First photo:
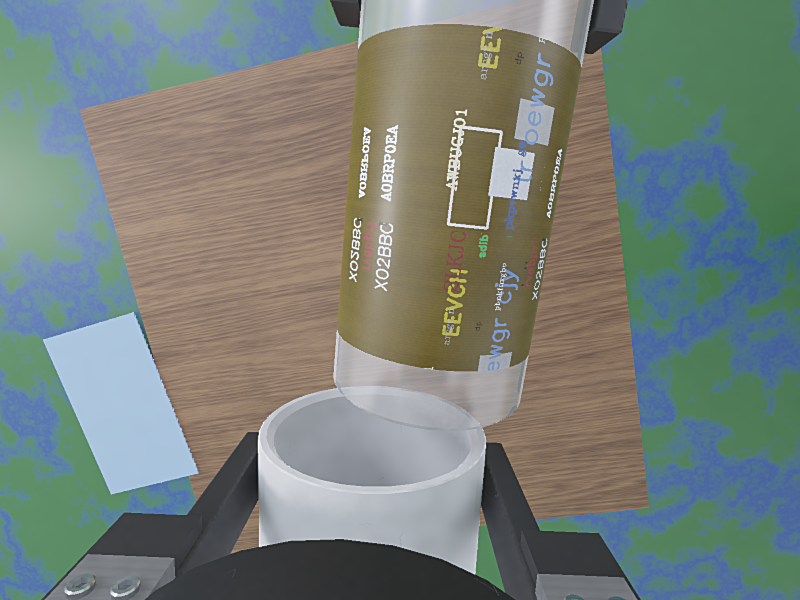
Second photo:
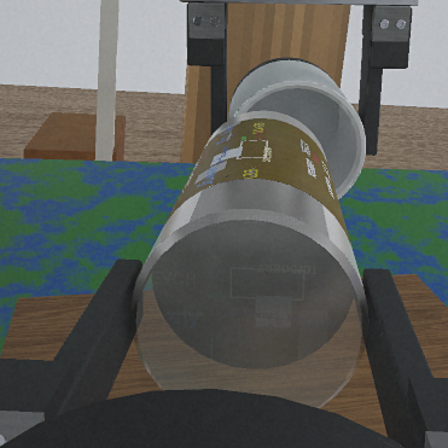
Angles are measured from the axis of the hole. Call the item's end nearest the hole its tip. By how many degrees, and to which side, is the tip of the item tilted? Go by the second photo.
2.7° to the right

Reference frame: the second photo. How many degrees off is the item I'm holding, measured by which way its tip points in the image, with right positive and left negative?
2.7°

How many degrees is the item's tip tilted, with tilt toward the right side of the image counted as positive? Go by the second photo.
2.7°

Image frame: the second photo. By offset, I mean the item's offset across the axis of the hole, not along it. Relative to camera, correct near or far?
Near

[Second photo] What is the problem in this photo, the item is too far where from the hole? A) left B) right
A

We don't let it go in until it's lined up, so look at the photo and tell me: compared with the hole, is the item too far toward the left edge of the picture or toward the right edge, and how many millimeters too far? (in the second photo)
Toward the left edge, 17 mm

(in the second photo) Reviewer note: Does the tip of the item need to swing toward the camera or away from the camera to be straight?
The tip needs to swing 4.3° toward the camera.

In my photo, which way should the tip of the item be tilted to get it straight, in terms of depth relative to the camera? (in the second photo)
Toward the camera
